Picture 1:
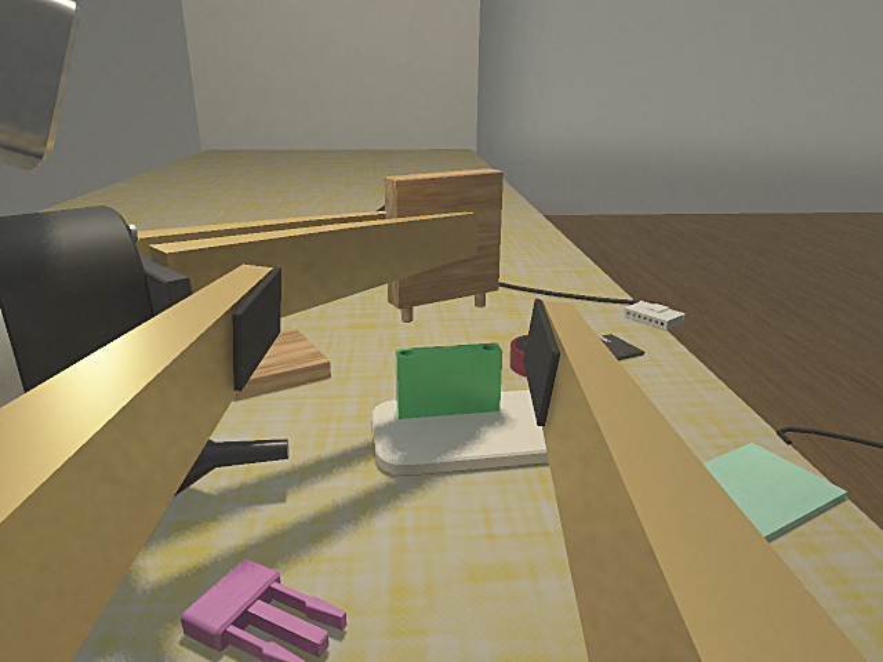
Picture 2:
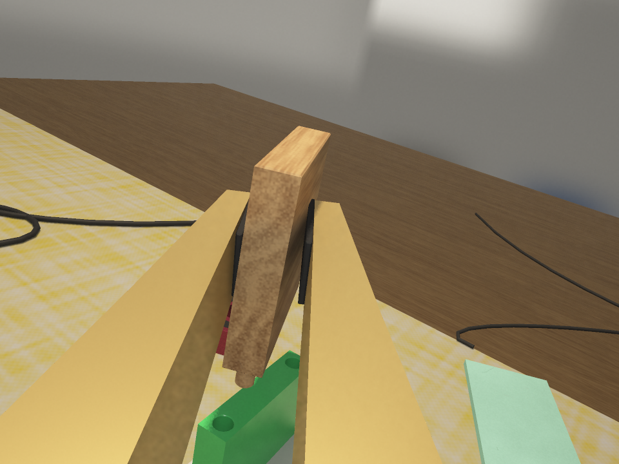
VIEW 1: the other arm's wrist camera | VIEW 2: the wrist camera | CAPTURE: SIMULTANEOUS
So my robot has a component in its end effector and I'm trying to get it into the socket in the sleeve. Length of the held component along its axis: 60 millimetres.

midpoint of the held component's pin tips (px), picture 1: (444, 313)
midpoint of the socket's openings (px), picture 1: (448, 350)
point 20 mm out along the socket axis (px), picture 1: (449, 307)
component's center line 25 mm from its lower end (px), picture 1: (445, 258)
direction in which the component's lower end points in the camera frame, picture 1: [0.00, 0.93, 0.37]
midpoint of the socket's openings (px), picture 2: (262, 389)
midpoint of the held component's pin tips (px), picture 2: (261, 344)
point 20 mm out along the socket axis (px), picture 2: (272, 335)
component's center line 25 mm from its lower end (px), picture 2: (275, 269)
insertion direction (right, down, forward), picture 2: [-0.19, 0.90, 0.38]
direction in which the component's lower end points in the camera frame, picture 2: [-0.19, 0.90, 0.38]
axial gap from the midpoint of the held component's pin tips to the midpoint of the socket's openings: 16.4 mm
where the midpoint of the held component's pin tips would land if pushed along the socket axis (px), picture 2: (253, 388)
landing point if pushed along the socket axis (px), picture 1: (444, 348)
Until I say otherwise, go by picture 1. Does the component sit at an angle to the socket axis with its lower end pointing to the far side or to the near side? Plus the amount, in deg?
0.0 degrees
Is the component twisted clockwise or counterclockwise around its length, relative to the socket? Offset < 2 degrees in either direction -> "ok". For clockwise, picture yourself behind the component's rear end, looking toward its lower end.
counterclockwise
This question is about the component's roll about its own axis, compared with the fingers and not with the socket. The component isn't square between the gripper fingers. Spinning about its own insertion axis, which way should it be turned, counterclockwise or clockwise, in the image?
counterclockwise
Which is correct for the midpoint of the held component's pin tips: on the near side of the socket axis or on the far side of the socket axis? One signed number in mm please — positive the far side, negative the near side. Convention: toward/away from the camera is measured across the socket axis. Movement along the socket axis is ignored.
+2.1
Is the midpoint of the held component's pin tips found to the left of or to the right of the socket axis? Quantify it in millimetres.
1.8 mm left
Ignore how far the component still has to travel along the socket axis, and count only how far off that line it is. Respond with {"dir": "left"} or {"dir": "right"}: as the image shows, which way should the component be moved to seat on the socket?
{"dir": "right"}
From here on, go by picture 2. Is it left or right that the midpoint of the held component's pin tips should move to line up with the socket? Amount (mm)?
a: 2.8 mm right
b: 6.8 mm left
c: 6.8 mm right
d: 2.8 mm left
a
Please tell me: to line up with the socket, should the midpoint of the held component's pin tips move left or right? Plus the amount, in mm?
2.8 mm right
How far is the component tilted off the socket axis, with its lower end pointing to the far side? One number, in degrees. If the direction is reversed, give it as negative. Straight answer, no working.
0.0
